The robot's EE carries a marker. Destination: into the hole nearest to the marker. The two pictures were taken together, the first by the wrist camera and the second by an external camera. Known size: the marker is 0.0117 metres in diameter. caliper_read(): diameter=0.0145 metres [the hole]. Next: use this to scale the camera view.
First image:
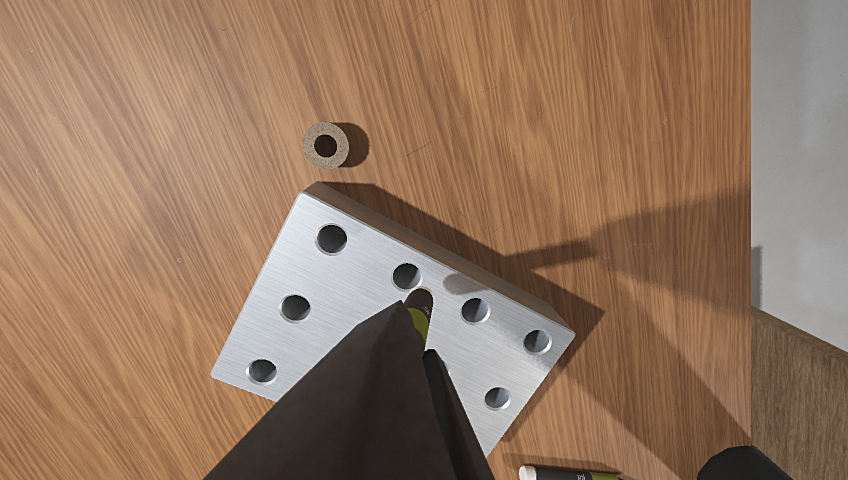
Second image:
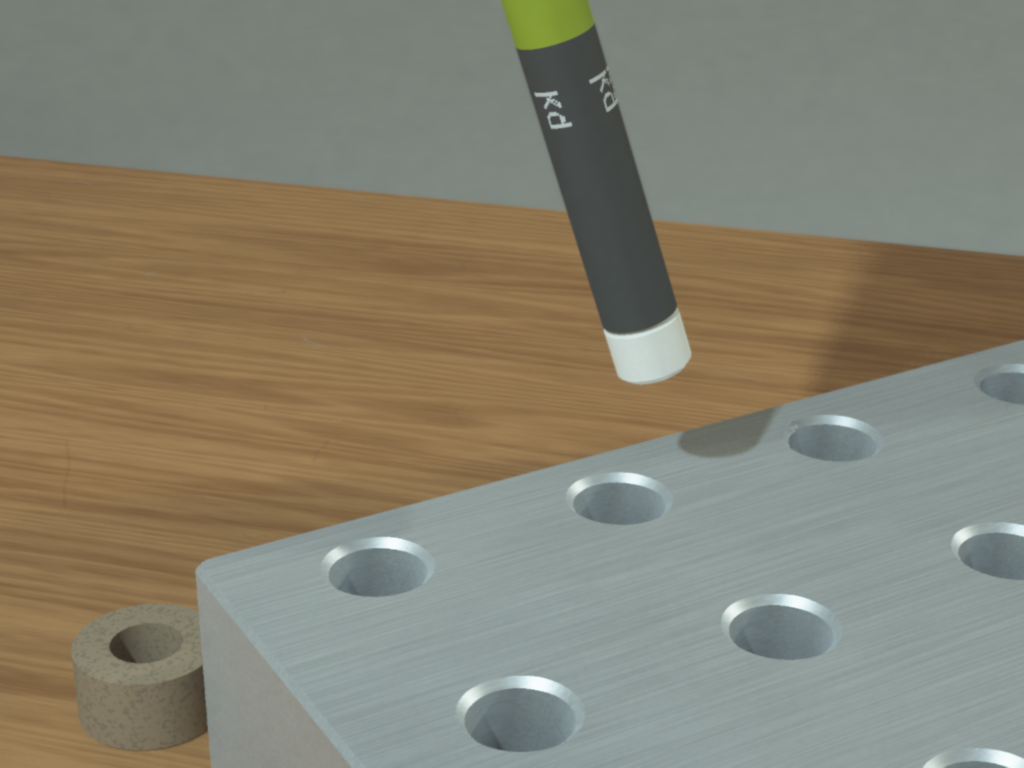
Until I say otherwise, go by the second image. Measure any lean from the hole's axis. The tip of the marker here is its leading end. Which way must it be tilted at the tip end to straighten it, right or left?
left

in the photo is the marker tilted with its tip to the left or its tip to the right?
right

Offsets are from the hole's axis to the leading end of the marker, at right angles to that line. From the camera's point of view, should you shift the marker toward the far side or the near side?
The near side

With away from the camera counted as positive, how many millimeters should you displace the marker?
-4 mm

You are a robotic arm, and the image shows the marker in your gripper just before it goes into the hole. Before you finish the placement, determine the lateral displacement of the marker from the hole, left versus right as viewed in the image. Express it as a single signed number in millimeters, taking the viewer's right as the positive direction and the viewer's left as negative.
+5 mm
